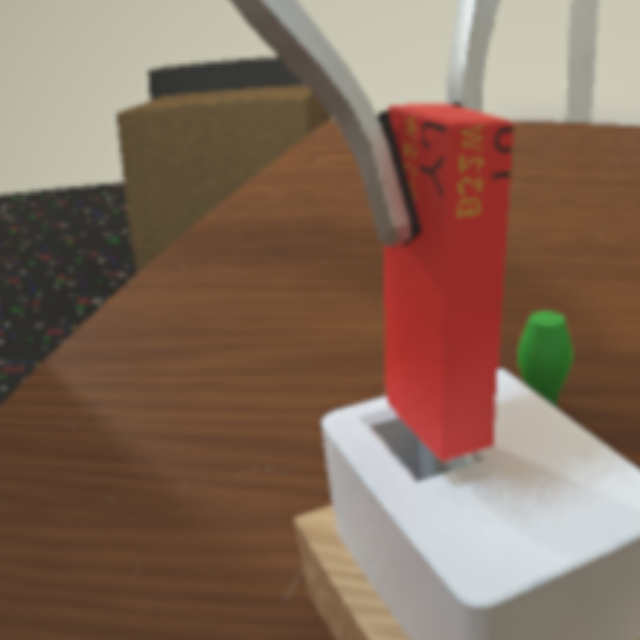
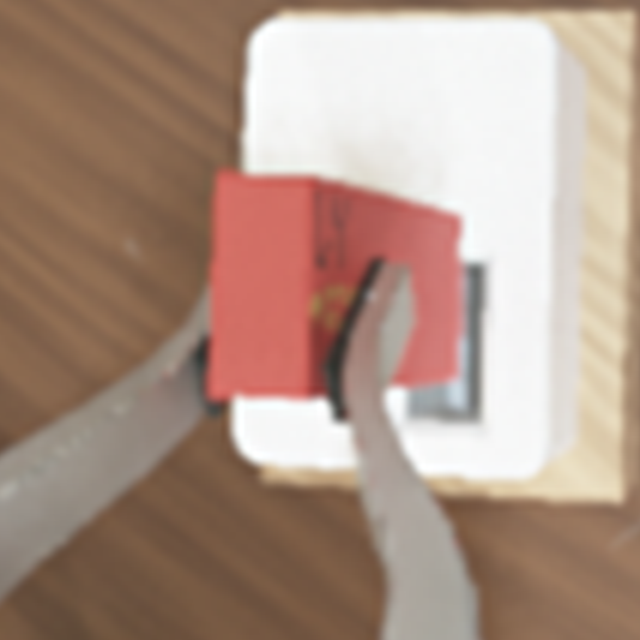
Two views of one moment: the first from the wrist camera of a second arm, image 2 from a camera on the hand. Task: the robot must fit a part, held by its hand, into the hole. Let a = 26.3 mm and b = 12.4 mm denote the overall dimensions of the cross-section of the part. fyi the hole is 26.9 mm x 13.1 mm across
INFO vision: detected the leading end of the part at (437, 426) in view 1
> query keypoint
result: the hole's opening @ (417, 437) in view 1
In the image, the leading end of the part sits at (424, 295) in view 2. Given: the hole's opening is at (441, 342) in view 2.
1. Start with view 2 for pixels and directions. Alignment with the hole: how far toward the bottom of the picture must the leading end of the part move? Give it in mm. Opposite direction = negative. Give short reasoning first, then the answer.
Tip at (424, 295), hole at (441, 342)
Gap along the axis ≈ 6.8 mm
Pushed straight in, it lands at (435, 295)
Its miss has a component of 46.8 px toward the top of the picture
Scale that way ≈ 6.14 px/mm
Offset = 46.8 / 6.14 = 7.6 mm
Final answer: +7.6
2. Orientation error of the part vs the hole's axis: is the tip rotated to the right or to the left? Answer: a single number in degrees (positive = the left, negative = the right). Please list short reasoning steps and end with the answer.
Tip at (424, 295)
50 mm back along its center line: (311, 289)
If it were straight, that would be at (324, 294)
The difference has a component of 13.3 px to the left
At about 7.52 px/mm, that's 13.3 / 7.52 = 1.8 mm
Its back end leans asin(1.8 / 50) = 2° that way, so its tip points to the right
Final answer: -2
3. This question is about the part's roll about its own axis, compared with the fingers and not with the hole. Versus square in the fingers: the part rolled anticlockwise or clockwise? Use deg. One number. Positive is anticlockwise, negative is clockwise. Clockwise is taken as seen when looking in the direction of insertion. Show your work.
Across its tip, its midline runs from (422, 373) to (427, 216)
Square in the fingers, that would run from (422, 373) to (427, 216)
So it's rolled about 0°
Final answer: 0
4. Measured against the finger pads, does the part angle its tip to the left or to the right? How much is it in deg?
4 degrees right
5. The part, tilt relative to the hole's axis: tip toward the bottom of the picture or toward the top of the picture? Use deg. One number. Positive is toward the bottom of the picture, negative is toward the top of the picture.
+1
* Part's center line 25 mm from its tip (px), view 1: (439, 320)
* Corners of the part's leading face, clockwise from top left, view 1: (390, 406), (433, 395), (489, 447), (442, 461)
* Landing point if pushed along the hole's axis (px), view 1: (438, 452)
